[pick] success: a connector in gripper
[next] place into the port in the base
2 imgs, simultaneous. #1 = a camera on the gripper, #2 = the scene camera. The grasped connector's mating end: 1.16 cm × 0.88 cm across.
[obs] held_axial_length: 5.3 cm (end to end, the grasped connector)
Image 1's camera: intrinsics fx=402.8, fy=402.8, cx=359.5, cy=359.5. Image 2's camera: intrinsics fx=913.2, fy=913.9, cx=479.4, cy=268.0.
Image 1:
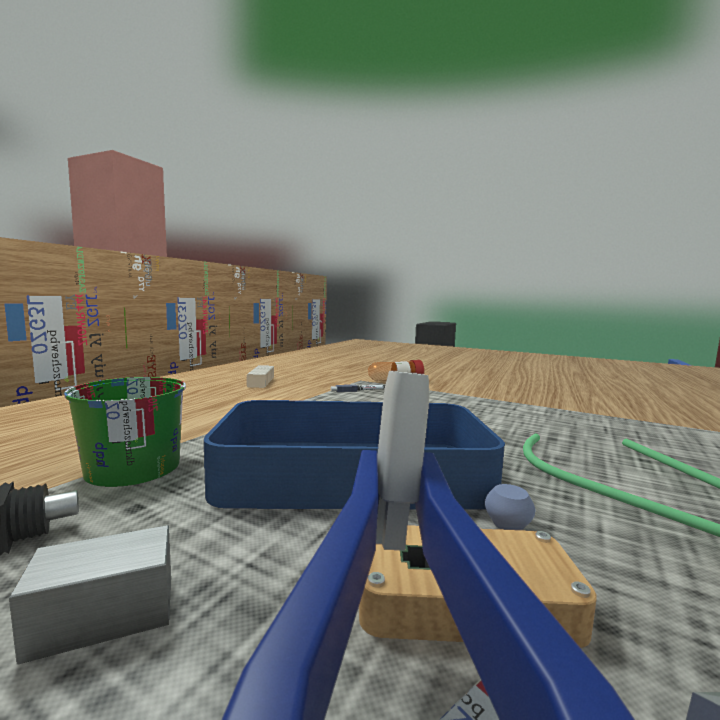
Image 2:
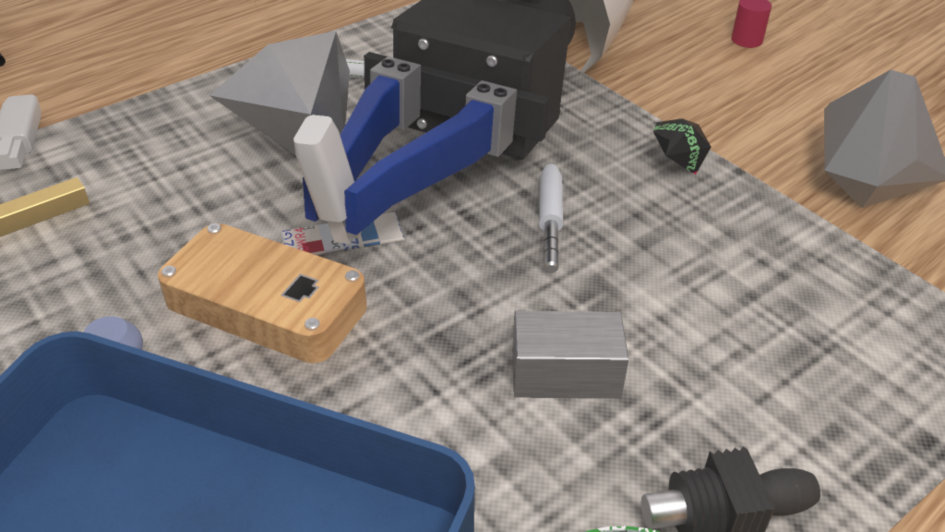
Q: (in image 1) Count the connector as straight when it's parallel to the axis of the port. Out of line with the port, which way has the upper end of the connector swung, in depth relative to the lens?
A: Away from the lens

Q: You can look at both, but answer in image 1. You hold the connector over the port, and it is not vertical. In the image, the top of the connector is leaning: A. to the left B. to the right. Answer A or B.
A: B

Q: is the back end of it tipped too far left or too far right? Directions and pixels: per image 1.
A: right

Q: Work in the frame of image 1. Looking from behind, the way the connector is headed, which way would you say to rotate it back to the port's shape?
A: Clockwise.

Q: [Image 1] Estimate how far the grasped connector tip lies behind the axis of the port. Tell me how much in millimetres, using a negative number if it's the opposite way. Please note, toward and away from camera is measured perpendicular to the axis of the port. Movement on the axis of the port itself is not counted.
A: -21

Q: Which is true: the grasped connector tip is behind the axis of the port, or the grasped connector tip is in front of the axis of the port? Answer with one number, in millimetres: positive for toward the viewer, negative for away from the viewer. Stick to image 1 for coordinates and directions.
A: +21
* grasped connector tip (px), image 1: (390, 541)
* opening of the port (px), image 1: (418, 556)
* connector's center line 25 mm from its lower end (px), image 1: (398, 462)
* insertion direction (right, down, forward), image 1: [-0.03, 0.99, 0.16]
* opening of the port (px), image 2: (299, 287)
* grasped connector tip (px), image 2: (347, 232)
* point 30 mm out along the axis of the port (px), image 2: (290, 229)
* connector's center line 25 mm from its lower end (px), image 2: (332, 187)
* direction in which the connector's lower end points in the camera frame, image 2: [0.12, 0.64, 0.76]
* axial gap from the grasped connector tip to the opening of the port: 18 mm
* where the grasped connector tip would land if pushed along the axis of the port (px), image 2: (351, 266)
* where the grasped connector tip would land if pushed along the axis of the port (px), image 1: (387, 593)

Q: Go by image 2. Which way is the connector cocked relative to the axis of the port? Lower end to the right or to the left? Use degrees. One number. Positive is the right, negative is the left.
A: +9

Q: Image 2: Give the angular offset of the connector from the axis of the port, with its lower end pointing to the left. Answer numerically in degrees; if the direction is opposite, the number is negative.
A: -9
